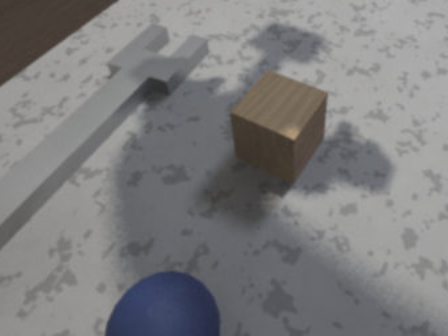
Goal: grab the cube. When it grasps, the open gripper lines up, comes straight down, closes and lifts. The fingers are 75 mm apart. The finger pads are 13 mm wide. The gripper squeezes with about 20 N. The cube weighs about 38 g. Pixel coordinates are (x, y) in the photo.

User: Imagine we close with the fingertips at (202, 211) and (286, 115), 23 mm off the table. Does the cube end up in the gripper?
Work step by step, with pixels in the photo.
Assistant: Way in: a finger hits the cube at (277, 90).
Answer: No
